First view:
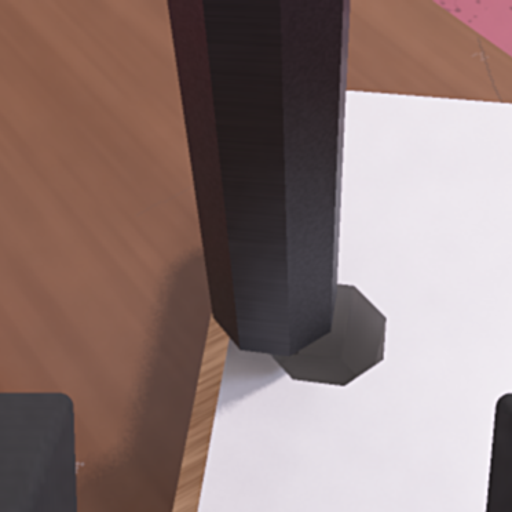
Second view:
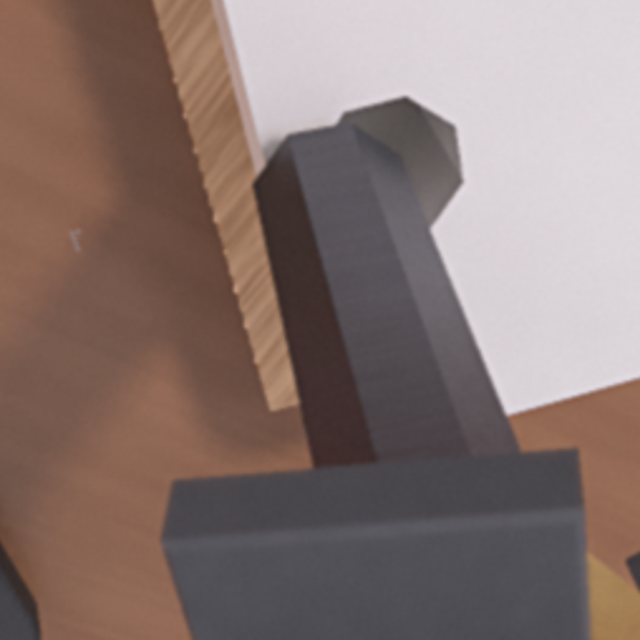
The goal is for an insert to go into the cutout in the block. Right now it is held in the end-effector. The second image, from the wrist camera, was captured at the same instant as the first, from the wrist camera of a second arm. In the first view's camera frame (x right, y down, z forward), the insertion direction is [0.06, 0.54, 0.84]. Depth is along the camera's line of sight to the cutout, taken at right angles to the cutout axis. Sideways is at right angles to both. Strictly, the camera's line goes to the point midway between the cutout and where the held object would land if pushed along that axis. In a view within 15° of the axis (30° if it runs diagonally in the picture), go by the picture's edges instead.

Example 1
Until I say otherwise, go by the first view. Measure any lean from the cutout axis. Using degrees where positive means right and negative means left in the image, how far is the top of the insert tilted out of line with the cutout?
-4°

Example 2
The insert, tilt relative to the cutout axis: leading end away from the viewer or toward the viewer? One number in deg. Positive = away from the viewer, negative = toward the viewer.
-3

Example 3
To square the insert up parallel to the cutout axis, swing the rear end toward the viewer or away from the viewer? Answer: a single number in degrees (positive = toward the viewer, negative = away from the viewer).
3

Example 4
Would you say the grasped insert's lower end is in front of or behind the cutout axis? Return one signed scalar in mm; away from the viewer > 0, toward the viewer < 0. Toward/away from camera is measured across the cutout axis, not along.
1.5
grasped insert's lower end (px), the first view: (275, 305)
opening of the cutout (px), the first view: (324, 331)
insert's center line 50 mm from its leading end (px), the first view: (264, 92)
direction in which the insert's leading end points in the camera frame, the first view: [0.11, 0.58, 0.80]
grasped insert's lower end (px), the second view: (331, 198)
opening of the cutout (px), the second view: (388, 173)
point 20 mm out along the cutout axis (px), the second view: (421, 237)
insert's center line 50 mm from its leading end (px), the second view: (386, 376)
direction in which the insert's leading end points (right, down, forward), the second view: [-0.20, -0.62, 0.76]
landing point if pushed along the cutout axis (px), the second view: (324, 182)
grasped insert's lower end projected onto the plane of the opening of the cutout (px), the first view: (274, 319)

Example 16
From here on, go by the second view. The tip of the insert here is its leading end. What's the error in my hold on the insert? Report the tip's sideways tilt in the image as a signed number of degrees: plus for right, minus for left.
3°

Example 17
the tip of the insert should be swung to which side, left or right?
left
